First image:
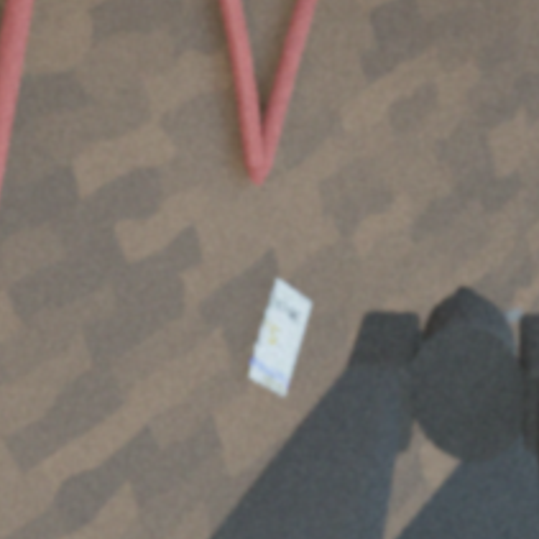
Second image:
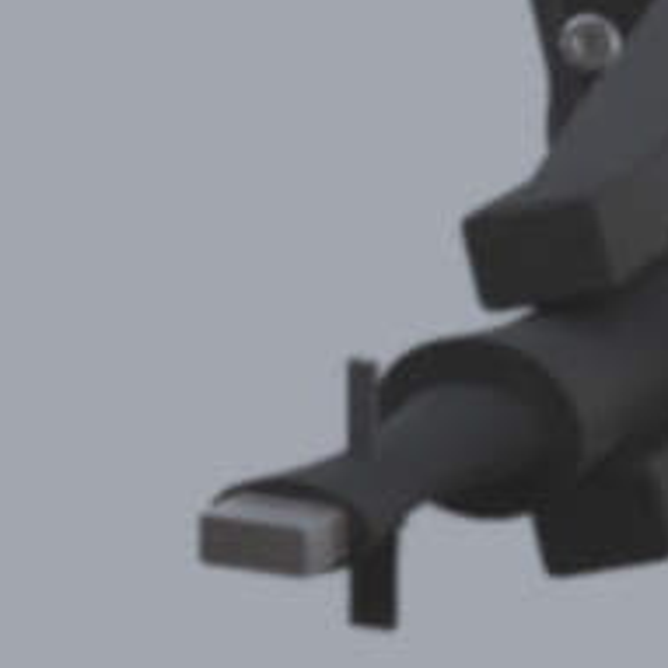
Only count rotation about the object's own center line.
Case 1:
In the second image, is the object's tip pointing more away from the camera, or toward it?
toward

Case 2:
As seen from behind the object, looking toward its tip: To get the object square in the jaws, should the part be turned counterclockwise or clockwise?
clockwise

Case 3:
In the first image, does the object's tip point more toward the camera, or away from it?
away
